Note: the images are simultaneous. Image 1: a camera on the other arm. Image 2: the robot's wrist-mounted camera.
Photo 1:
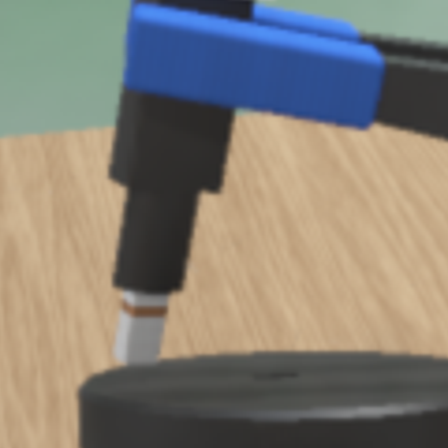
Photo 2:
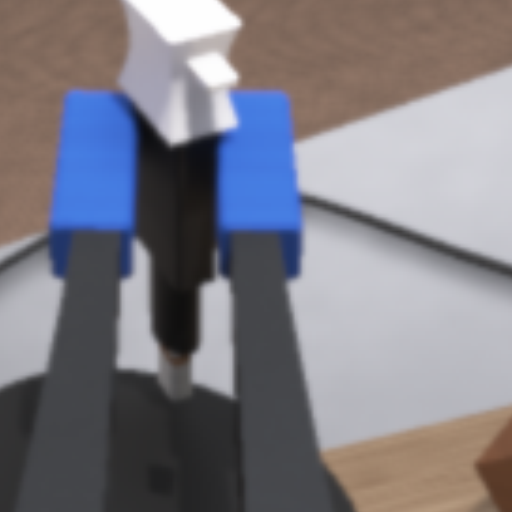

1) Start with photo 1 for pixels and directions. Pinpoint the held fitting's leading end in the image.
[135, 359]

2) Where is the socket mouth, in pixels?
[275, 376]

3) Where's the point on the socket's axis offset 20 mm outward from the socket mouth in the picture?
[272, 190]

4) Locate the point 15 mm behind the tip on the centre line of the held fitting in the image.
[158, 225]

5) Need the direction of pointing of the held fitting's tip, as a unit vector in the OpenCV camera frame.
[-0.19, 0.92, 0.35]

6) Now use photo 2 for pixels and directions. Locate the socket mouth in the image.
[162, 479]

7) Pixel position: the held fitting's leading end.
[174, 386]

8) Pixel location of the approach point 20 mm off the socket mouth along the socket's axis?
[206, 322]

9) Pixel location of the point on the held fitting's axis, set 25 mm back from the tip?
[175, 216]

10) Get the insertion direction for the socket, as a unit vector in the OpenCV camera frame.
[-0.23, 0.93, 0.29]

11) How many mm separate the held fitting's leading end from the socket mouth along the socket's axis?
2.2 mm

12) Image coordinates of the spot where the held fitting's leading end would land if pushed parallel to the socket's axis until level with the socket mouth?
[170, 402]

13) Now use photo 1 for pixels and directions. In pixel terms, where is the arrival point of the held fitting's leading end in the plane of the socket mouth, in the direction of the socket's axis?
[136, 379]

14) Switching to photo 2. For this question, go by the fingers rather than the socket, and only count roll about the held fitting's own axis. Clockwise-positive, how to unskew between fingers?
+27°

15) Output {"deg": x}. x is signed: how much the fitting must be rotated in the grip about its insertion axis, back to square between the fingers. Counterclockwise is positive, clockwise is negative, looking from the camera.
{"deg": -27}

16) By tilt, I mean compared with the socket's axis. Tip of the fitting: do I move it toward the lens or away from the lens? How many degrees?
Toward the lens, 13°

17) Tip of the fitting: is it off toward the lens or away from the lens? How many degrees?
Away from the lens, 13°

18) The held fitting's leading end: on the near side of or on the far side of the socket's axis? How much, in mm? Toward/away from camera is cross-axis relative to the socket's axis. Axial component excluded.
14.9 mm to the far side

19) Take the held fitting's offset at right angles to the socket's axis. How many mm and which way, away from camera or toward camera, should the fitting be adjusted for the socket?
14.9 mm toward the camera.

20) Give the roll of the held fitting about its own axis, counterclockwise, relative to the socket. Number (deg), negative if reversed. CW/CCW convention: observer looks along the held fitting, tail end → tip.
27

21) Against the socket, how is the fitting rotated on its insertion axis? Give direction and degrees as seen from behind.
Anticlockwise 27°

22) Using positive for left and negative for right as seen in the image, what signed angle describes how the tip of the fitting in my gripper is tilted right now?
-11°

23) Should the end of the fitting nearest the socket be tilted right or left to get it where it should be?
left

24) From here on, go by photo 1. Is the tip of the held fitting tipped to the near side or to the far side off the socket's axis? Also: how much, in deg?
13 deg to the far side
